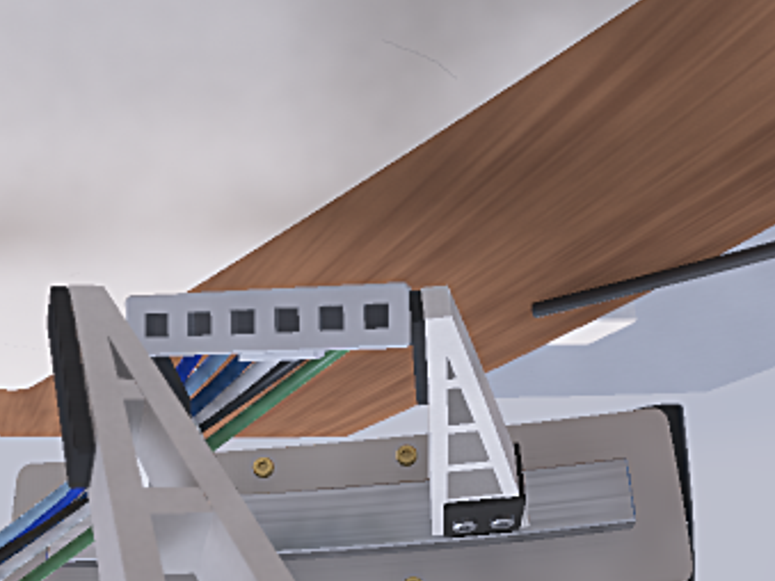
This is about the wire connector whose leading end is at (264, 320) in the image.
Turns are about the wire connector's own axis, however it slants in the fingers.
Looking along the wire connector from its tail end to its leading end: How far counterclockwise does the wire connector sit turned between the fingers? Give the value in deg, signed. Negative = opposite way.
4
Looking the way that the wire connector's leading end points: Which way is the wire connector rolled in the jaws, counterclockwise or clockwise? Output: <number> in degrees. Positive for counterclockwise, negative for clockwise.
4
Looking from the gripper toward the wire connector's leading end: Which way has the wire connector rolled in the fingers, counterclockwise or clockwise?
Counterclockwise
